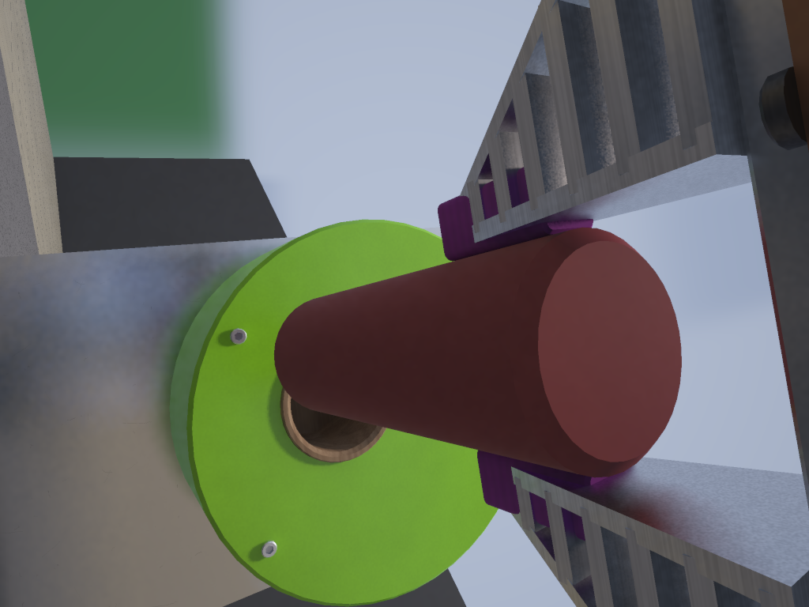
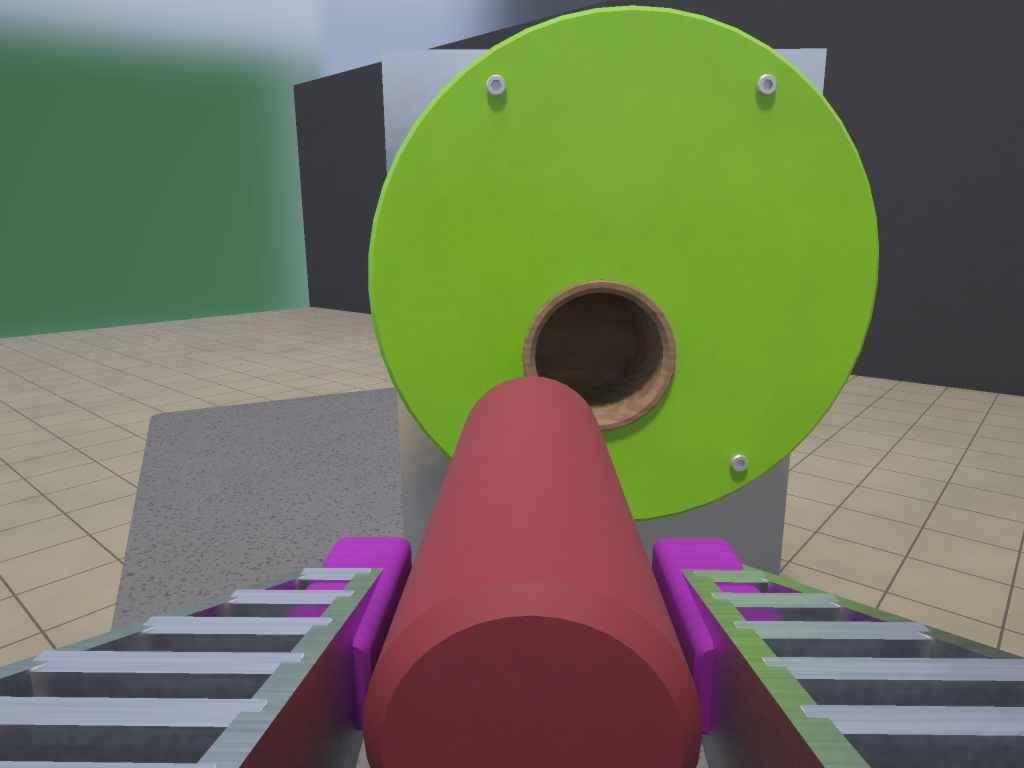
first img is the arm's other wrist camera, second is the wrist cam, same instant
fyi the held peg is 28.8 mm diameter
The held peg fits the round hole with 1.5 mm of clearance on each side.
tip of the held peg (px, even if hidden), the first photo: [327, 353]
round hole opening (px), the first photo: [341, 400]
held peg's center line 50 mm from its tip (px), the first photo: [439, 351]
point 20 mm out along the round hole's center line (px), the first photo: [370, 408]
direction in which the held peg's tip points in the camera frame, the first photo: [-0.52, 0.10, 0.85]
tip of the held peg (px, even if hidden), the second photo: [531, 441]
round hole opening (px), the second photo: [599, 357]
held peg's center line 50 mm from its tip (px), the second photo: [531, 551]
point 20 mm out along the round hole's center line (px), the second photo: [612, 375]
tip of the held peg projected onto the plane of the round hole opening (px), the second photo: [527, 408]
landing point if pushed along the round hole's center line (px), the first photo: [294, 350]
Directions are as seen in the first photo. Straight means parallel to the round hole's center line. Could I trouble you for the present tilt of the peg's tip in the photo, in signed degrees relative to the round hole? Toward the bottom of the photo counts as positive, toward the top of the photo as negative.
+2°
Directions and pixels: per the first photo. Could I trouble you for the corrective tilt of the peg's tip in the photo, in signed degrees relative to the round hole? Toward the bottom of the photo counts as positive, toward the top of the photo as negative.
-2°
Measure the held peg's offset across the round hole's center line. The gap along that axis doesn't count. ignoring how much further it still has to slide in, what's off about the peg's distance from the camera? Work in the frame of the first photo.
it's too close
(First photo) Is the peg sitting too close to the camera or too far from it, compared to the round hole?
Too close
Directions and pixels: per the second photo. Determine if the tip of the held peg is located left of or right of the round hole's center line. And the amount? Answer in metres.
left, 0.0178 m
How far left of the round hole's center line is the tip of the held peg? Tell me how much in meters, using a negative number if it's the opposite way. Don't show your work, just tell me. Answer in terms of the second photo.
0.0178
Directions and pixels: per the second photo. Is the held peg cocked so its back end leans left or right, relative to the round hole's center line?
left
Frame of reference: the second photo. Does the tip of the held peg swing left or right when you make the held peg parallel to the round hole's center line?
left
